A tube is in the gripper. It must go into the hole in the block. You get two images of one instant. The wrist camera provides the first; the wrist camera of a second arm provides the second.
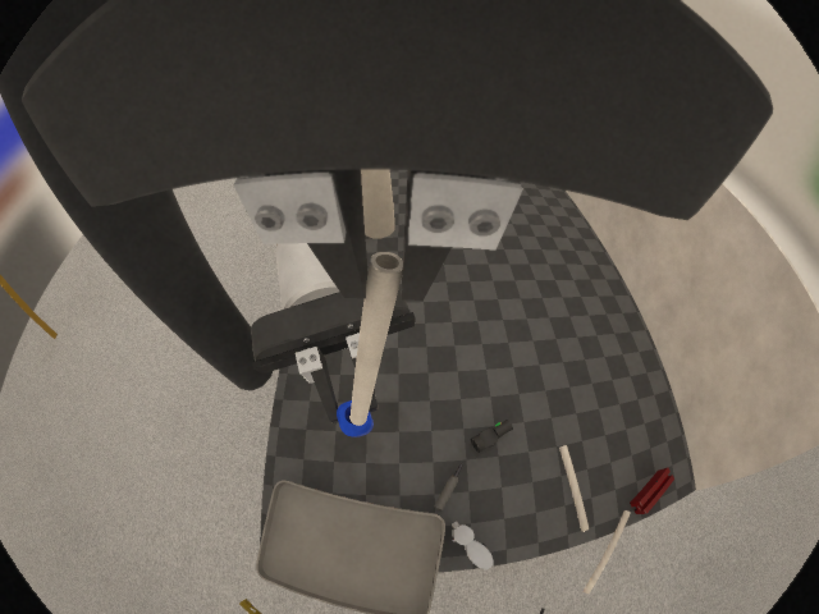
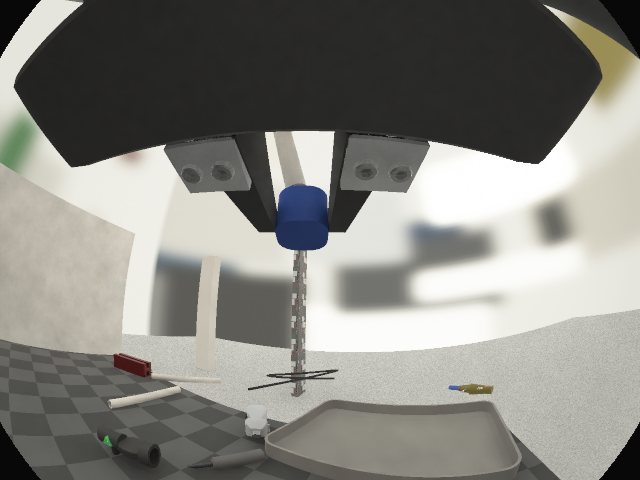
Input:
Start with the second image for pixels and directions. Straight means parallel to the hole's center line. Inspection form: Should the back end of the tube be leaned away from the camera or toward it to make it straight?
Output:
The back end should be leaned 11° away from the camera.
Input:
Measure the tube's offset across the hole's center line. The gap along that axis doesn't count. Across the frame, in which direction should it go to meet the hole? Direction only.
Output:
right
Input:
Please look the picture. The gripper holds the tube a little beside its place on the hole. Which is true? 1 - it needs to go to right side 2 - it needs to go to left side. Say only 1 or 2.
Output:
1
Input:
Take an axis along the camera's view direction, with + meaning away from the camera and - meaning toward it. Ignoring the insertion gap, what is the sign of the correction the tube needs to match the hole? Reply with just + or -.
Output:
-
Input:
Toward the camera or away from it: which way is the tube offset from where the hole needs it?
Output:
Away
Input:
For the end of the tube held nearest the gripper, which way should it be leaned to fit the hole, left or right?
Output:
right
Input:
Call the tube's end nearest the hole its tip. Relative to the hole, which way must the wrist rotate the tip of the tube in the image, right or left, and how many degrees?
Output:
Left, 16 degrees
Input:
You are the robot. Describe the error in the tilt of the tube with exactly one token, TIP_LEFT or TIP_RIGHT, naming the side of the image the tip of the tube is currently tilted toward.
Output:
TIP_RIGHT
